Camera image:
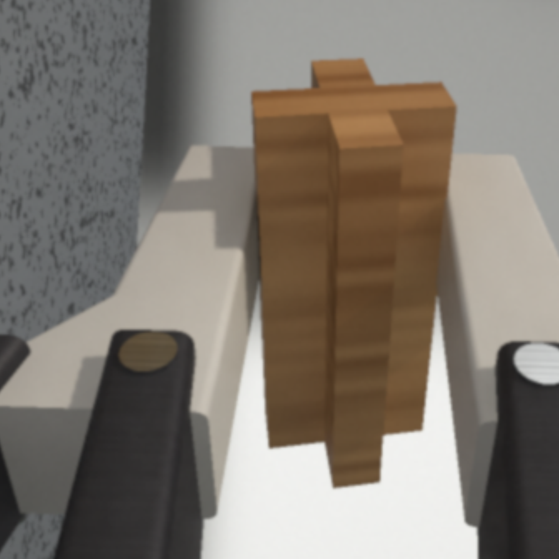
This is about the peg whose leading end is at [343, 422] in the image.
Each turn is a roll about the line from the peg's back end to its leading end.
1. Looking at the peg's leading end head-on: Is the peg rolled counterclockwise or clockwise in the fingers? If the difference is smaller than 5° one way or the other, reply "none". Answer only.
Clockwise
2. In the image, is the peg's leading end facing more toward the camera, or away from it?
Away
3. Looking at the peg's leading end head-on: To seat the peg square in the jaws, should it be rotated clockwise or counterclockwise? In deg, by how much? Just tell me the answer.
11° counterclockwise
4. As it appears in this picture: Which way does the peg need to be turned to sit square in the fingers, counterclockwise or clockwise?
Clockwise
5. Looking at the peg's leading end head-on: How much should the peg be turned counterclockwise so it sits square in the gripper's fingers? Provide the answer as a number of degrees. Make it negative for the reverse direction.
11
